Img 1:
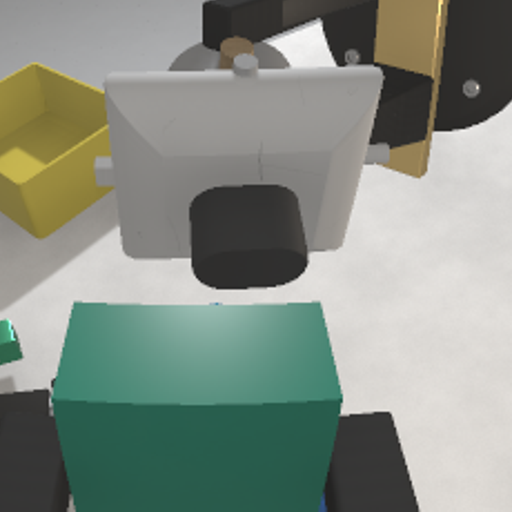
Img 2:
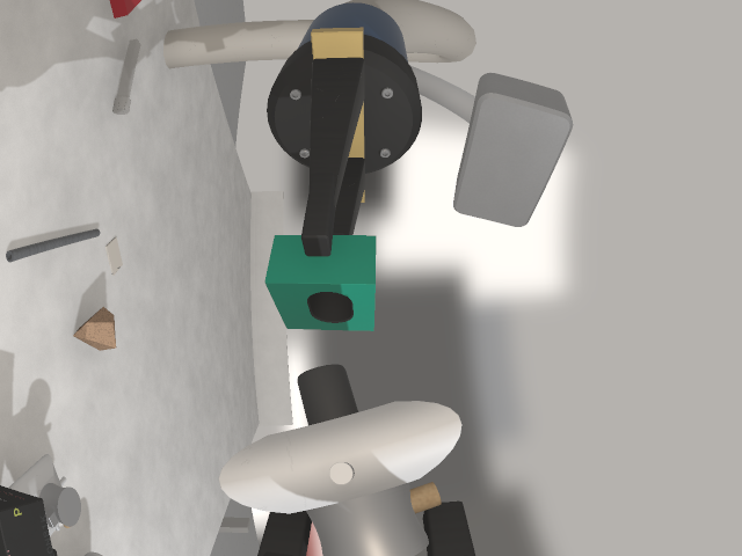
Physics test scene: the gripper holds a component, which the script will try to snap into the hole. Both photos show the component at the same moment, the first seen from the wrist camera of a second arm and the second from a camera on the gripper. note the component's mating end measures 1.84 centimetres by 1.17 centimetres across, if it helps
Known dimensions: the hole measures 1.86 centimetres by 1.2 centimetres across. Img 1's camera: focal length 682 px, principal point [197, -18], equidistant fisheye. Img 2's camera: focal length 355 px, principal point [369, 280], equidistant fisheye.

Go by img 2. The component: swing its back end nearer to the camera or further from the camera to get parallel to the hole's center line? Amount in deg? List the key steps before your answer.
If it were straight, the component would be seen about 74° from end-on
It's seen about 75° from end-on
Its back end leans 75 - 74 = 1° further from the camera, so its leading end points nearer to the camera
So: 1° nearer
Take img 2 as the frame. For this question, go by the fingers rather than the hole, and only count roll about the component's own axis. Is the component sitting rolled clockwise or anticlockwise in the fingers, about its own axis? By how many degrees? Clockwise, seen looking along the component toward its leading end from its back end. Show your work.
Across its leading end, its midline runs from [300, 382] to [344, 370]
Square in the fingers, that would run from [300, 382] to [344, 370]
So it's rolled about 0°
So: 0°
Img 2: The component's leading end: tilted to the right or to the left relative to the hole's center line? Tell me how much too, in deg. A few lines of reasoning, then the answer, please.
Leading end at [322, 376]
30 mm back along its center line: [357, 496]
If it were straight, that would be at [315, 500]
The difference has a component of 41.9 px to the right
At about 4.49 px/mm, that's 41.9 / 4.49 = 9.3 mm
Its back end leans asin(9.3 / 30) = 18° that way, so its leading end points to the left
So: 18° left
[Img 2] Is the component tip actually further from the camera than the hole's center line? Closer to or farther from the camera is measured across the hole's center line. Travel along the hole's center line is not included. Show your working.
Img 2: leading end at [322, 376], hole at [330, 308]
Img 1: leading end at [251, 270], hole at [203, 375]
Let g be the gap along the axis, d the offset away from img 2's camera, and s the offset to the right in img 2
s ≈ -0.9 mm
In img 2 it looks 16.7 mm out along the axis: 0.89 g + 0.45 d = 16.7
In img 1 it looks 7.6 mm across the axis (right is positive): -0.99 d - 0.12 s = 7.6
Solving: g = 22.6 mm, d = -7.6 mm
So: no
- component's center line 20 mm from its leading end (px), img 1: [240, 176]
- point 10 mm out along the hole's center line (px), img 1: [202, 324]
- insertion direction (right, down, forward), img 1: [0.00, 0.24, -0.97]
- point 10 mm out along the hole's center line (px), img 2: [328, 340]
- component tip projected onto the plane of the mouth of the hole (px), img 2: [328, 295]
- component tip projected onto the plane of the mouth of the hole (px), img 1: [262, 373]
